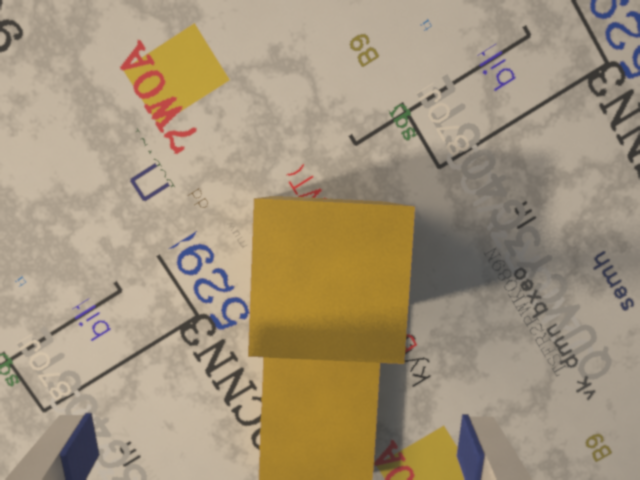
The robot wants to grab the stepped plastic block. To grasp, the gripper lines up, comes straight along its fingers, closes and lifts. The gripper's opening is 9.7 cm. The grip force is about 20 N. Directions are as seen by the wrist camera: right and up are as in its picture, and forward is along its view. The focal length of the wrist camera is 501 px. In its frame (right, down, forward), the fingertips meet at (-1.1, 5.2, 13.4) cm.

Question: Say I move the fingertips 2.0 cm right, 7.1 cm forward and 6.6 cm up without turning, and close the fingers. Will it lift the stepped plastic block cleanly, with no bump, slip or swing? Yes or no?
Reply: Yes

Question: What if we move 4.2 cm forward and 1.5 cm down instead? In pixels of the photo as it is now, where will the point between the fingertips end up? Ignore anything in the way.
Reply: (288, 431)

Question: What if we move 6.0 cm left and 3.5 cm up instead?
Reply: (55, 304)
